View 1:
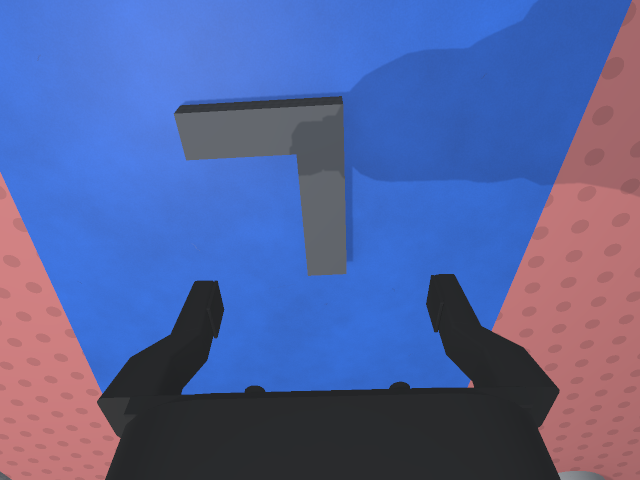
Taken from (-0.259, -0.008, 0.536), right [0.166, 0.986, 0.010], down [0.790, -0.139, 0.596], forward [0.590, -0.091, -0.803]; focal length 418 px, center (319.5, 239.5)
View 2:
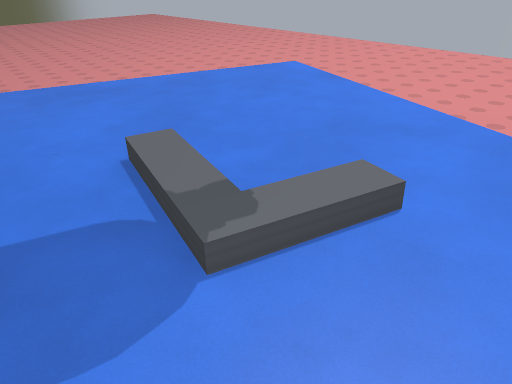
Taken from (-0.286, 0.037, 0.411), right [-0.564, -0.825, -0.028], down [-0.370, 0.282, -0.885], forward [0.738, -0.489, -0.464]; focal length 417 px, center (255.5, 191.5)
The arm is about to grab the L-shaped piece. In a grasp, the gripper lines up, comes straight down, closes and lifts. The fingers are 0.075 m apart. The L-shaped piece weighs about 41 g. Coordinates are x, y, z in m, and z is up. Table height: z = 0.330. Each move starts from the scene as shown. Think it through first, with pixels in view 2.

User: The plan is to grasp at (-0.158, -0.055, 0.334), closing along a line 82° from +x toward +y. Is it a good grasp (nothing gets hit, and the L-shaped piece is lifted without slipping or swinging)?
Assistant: Open fingertips: (185, 201) and (344, 161)
Their height above the table: 0.004 m
Way in: a finger hits the L-shaped piece at (188, 193).
Answer: No.

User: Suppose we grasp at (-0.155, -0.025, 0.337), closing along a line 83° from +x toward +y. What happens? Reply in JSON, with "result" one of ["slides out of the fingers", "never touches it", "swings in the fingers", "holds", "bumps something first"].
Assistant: Open fingertips: (101, 217) and (284, 170)
Their height above the table: 0.007 m
Way in: clear.
The fingers overlap it by 0.005 m from their tips.
Width at the pads: 0.023 m
Once gripped, the pads press on it head-on.
Weight: about 41 g
Center of mass: (230, 188), 0.014 m horizontally from the middle of where it's gripped
The pads can hold that.
Answer: {"result": "holds"}

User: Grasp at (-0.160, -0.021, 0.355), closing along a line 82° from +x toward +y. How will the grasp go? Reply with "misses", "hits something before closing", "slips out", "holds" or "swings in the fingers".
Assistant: Open fingertips: (83, 178) and (287, 136)
Their height above the table: 0.025 m
Way in: clear.
Between the pads: nothing. They close 0.013 m short of it.
Answer: misses
